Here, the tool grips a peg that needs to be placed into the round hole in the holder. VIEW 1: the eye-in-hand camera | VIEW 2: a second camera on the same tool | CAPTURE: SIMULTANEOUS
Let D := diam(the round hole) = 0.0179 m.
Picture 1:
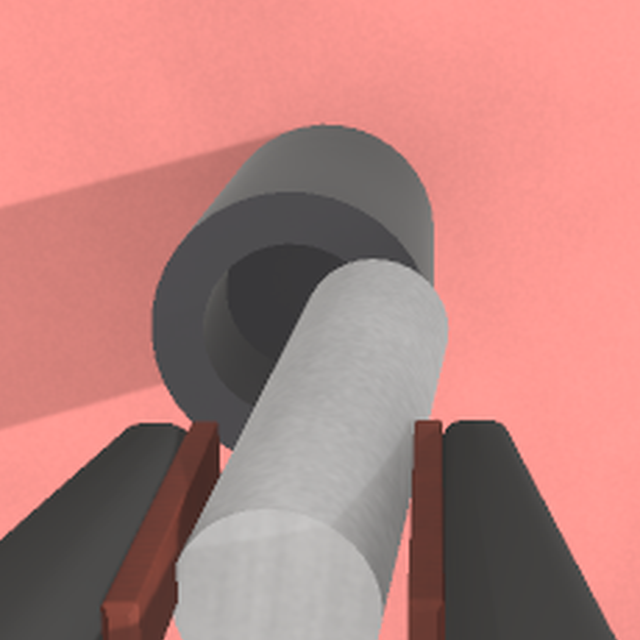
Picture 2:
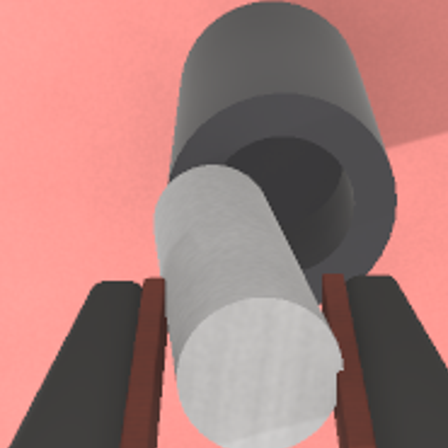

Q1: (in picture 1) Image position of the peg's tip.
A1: (376, 328)
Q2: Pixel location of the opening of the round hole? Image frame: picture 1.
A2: (292, 331)
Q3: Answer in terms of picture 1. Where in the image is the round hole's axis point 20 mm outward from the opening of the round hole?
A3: (272, 390)
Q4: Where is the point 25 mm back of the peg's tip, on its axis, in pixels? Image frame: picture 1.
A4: (337, 435)
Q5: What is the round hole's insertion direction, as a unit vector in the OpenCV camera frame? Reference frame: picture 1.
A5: [-0.01, -0.23, 0.97]
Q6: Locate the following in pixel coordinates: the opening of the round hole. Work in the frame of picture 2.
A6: (281, 206)
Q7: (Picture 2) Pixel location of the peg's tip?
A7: (212, 223)
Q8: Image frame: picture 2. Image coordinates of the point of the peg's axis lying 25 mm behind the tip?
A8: (231, 284)
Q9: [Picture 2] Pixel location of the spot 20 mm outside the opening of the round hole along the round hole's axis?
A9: (287, 270)
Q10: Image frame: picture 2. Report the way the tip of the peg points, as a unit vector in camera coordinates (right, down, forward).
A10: [-0.09, -0.36, 0.93]
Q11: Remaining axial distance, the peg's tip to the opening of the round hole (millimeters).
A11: 3 mm
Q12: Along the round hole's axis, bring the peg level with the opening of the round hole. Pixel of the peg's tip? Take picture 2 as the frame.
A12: (212, 215)
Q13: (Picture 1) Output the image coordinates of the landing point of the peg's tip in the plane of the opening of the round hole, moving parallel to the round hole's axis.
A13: (377, 321)
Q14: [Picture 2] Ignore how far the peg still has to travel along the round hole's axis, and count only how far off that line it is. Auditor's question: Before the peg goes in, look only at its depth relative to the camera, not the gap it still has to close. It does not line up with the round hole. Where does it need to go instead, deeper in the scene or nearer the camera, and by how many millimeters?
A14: Nearer the camera, 1 mm
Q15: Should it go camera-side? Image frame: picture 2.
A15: Yes.
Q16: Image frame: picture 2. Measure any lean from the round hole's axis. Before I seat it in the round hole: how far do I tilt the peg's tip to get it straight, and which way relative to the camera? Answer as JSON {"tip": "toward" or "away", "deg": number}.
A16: {"tip": "toward", "deg": 6}
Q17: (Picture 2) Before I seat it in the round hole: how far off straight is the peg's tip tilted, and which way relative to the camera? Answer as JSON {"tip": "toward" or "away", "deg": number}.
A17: {"tip": "away", "deg": 6}
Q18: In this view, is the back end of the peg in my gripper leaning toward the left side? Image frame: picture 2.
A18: No
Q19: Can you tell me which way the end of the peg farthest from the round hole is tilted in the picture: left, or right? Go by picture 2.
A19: Right
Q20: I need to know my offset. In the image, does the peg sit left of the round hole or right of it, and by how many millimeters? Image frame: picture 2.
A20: Left of it, 9 mm
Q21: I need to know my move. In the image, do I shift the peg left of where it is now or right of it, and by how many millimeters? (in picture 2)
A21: Right of it, 9 mm
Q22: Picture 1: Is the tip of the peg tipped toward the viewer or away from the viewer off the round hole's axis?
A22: Toward
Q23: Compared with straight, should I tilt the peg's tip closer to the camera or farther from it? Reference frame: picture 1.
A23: Farther from the camera.
